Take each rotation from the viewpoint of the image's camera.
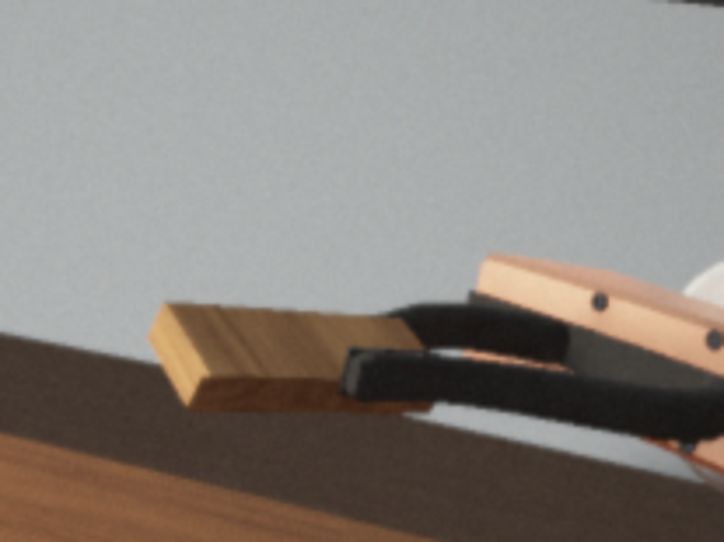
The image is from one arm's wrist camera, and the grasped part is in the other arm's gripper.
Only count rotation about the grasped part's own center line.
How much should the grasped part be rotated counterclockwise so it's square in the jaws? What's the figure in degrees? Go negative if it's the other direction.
26
